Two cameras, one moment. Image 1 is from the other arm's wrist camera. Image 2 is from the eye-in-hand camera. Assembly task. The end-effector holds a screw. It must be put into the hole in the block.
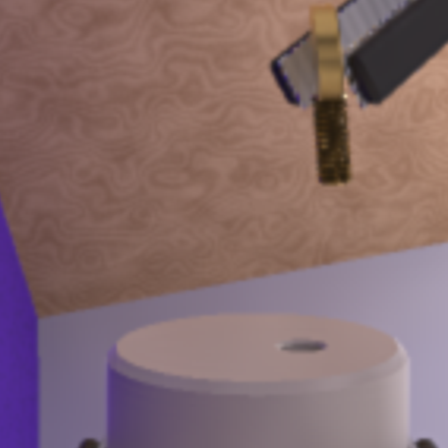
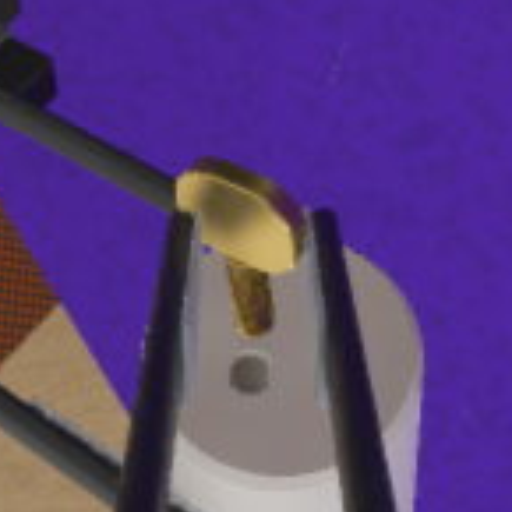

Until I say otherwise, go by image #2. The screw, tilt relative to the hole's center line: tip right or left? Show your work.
Tip at (255, 323)
20 mm back along its center line: (241, 221)
If it were straight, that would be at (250, 236)
The difference has a component of 8.4 px left
At about 7.19 px/mm, that's 8.4 / 7.19 = 1.2 mm
Its rear end leans asin(1.2 / 20) = 3° that way, so its tip points right
Answer: right
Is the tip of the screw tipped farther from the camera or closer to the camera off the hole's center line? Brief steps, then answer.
If it were straight, the screw would be seen about 34° from end-on
It's seen about 42° from end-on
Its rear end leans 42 - 34 = 8° farther from the camera, so its tip points closer to the camera
Answer: closer
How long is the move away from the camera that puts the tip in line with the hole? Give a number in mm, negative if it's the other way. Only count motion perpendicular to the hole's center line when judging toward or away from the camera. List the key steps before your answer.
Image #2: tip at (255, 323), hole at (250, 371)
Image #1: tip at (334, 181), hole at (301, 345)
Let g be the gap along the axis, d the offset away from image #2's camera, and s the offset to the right in image #2
s ≈ 1.2 mm
In image #2 it looks 6.4 mm out along the axis: 0.53 g + 0.85 d = 6.4
In image #1 it looks 25.6 mm out along the axis: 0.97 g - 0.15 d + 0.18 s = 25.6
Solving: g = 24.9 mm, d = -8.0 mm
Answer: 8.0
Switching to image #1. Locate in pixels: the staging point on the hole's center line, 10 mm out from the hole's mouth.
(301, 281)
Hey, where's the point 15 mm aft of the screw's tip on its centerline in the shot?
(328, 89)
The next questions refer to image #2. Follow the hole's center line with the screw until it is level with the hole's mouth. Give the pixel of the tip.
(260, 418)
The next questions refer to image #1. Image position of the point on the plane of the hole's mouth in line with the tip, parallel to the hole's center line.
(335, 336)
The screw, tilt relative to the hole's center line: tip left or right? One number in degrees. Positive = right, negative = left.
4
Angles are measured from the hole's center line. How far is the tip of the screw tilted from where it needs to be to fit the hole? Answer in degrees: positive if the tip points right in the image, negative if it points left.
+4°
